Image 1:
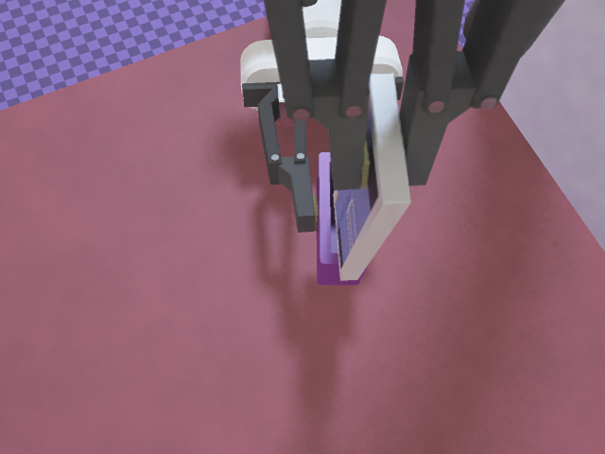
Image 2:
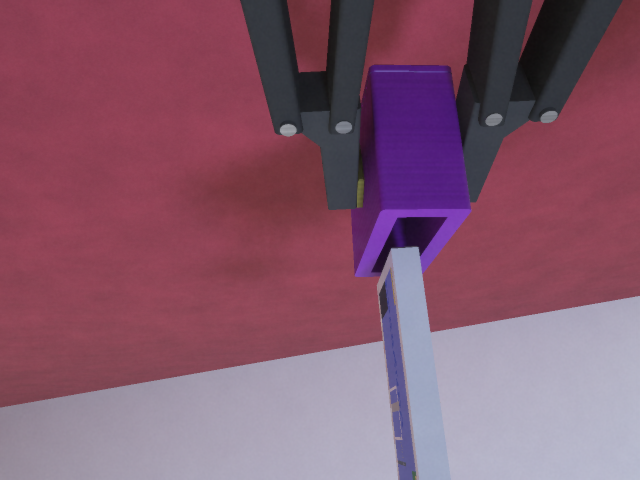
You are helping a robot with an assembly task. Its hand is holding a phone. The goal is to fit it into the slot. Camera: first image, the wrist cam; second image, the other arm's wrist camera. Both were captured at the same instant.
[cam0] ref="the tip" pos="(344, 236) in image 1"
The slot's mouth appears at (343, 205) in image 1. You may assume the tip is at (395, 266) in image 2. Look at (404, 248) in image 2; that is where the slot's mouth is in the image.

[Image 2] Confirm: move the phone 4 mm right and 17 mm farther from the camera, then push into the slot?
Not yet. That move goes the wrong way. Roll the phone 3° clockwise, as seen from its rear end. Move the phone 4 mm right and 17 mm closer to the camera. Then push it straight in.
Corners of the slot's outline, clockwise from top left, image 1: (329, 161), (355, 161), (359, 253), (331, 253)
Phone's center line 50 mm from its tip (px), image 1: (359, 202)
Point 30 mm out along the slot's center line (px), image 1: (349, 182)
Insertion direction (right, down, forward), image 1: [-0.01, 0.34, 0.94]
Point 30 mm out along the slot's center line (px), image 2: (413, 340)
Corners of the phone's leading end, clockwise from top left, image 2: (392, 247), (416, 245), (397, 282), (378, 283)
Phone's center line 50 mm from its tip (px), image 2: (413, 415)
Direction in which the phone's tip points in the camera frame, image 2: [-0.07, -0.94, 0.34]
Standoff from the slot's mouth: 1 mm
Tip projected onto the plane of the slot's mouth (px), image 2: (394, 264)
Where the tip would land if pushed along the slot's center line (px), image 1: (344, 236)
